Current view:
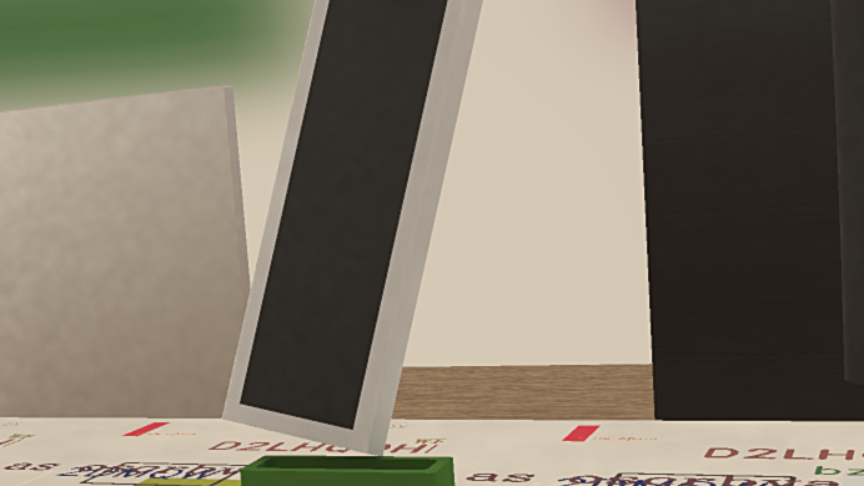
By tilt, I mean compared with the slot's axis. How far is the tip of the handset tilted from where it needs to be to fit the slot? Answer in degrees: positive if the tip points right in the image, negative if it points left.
-17°

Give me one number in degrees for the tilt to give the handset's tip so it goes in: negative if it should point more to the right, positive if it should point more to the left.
-17°

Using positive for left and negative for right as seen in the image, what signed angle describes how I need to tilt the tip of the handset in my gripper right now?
-17°

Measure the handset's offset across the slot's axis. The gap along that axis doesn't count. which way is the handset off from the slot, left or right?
left

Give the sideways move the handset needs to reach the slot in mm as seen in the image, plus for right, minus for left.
+11.0 mm

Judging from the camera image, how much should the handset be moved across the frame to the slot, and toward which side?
11.0 mm toward the right

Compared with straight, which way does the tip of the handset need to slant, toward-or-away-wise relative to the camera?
Away from the camera

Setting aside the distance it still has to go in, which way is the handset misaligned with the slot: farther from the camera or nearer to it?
Farther

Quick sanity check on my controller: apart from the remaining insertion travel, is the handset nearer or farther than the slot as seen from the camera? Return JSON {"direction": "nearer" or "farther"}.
{"direction": "farther"}
